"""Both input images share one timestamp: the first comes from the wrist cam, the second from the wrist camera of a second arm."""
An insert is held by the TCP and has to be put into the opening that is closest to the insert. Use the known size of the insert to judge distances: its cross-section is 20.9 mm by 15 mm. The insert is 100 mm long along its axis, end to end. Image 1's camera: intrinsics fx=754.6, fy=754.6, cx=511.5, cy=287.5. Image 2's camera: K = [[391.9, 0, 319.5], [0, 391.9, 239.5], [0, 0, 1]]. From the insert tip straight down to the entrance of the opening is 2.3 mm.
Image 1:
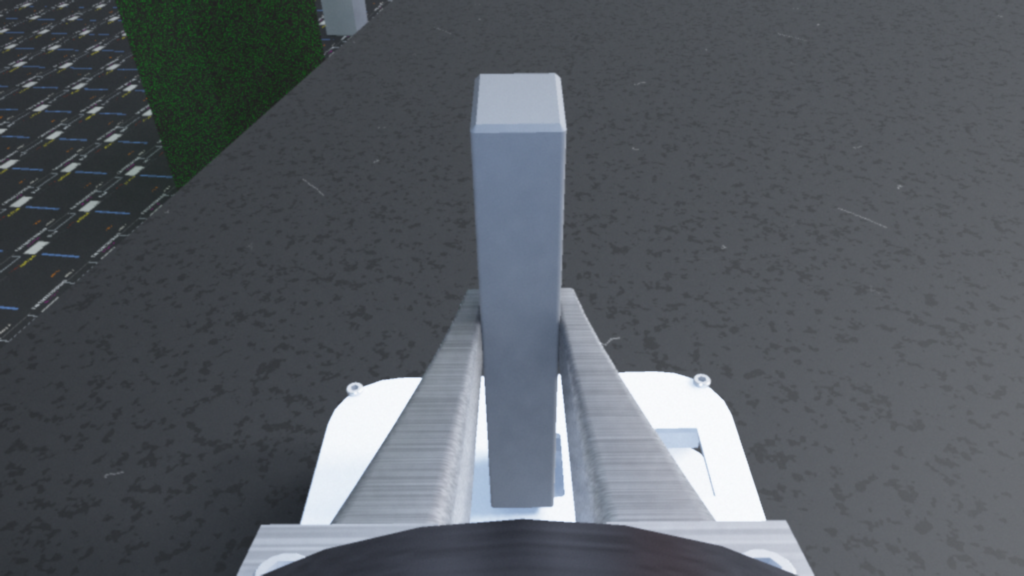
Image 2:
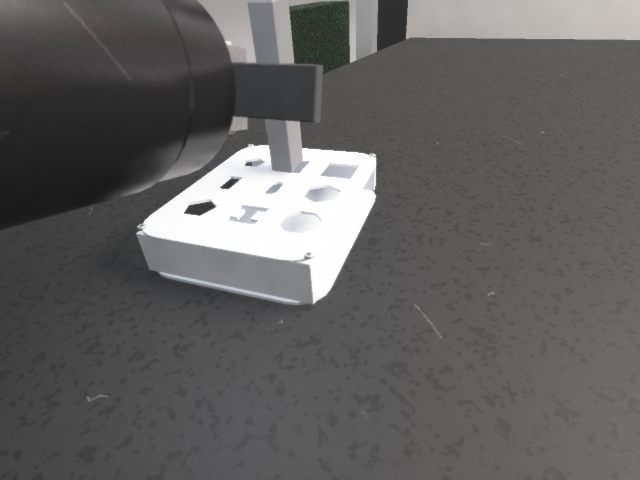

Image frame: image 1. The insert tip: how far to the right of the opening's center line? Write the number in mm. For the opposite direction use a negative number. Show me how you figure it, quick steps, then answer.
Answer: Leading end at [522, 474], opening at [532, 464]
Gap along the axis ≈ 2.3 mm
Pushed straight in, it lands at [522, 480]
Its miss has a component of 10.9 px to the left
Scale that way ≈ 3.97 px/mm
Offset = 10.9 / 3.97 = 2.7 mm
Final answer: -2.7
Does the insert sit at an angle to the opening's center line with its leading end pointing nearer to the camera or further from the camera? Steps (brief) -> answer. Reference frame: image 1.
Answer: If it were straight, the insert would be seen about 41° from end-on
It's seen about 37° from end-on
Its upper end leans 41 - 37 = 4° nearer to the camera, so its leading end points further from the camera
Final answer: Further
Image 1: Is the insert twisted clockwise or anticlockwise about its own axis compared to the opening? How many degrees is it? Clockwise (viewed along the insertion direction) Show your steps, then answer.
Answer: Across its leading end, its midline runs from [495, 474] to [548, 473]
Matched to the opening, that would run from [495, 474] to [548, 473]
So it's rolled about 0°
Final answer: 0°
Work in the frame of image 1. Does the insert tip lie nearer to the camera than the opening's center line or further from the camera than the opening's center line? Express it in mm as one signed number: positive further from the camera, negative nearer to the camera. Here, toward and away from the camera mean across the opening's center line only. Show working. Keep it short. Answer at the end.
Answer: Image 1: leading end at [522, 474], opening at [532, 464]
Image 2: leading end at [288, 165], opening at [294, 166]
Let g be the gap along the axis, d the offset away from image 1's camera, and s the offset to the right in image 1
s ≈ -2.8 mm
In image 1 it looks -2.3 mm out along the axis: 0.66 g + 0.75 d + 0.01 s = -2.3
In image 2 it looks 0.7 mm out along the axis: 0.92 g + 0.35 d - 0.16 s = 0.7
Solving: g = 2.1 mm, d = -4.9 mm
Final answer: -4.9
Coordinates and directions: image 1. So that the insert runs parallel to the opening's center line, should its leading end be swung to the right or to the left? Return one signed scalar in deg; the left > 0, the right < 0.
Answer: -1
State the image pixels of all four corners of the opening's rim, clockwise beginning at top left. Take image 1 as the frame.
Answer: [503, 434], [560, 432], [565, 497], [501, 498]
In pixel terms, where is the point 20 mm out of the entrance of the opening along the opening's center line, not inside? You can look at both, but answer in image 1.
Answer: [531, 407]
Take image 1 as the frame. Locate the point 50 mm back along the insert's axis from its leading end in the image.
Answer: [520, 323]
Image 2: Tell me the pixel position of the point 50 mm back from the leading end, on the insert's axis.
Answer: [279, 92]
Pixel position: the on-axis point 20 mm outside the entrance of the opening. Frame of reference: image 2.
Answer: [292, 138]
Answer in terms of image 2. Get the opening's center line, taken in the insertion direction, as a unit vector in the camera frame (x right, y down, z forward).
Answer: [0.06, 0.83, 0.56]
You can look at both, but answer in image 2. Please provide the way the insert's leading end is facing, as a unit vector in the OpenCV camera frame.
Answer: [0.06, 0.79, 0.61]
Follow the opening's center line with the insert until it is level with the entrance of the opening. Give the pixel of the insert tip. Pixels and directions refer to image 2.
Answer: [288, 168]
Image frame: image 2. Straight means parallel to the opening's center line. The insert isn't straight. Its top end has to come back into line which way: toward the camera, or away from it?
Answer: away
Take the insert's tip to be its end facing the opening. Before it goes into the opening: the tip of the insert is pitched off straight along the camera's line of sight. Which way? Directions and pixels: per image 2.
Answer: Away from the lens
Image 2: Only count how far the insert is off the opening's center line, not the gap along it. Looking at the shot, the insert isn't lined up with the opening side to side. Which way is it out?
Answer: Left
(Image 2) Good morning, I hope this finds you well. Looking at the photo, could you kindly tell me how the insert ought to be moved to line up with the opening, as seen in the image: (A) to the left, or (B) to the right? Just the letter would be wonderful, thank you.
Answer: B
